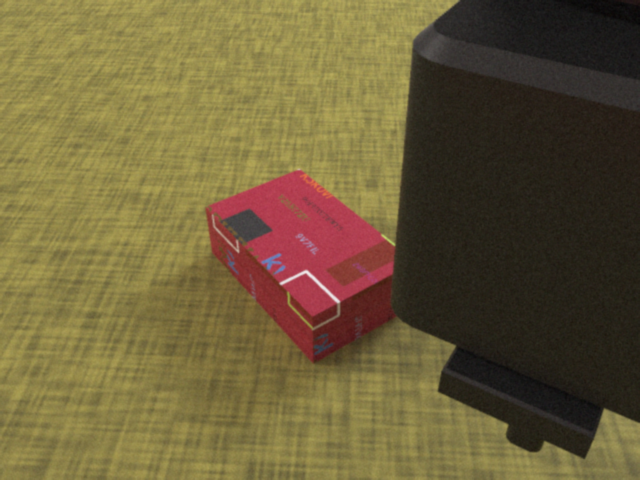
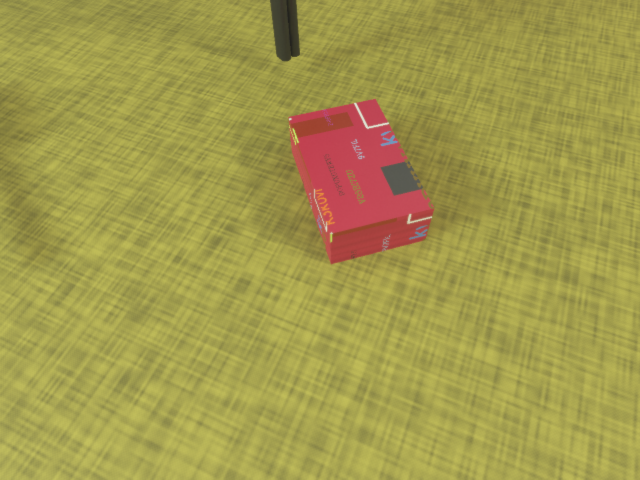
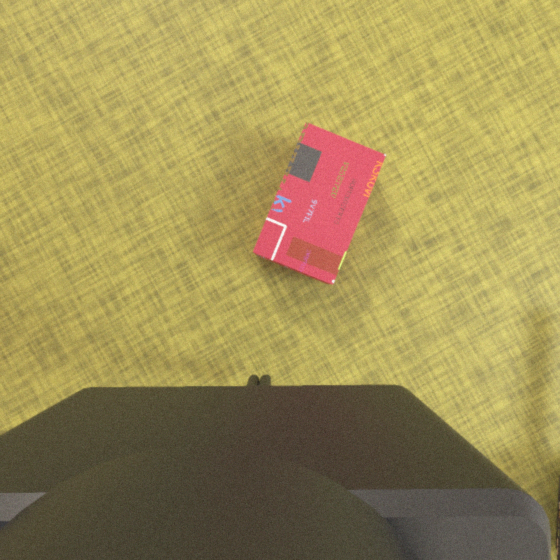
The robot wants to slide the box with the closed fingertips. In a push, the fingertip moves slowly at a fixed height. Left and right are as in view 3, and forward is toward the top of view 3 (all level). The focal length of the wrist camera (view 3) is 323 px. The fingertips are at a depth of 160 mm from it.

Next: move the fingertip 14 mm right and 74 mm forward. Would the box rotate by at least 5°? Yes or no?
Yes

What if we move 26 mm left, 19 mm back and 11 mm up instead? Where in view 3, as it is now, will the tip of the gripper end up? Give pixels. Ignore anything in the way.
(202, 432)
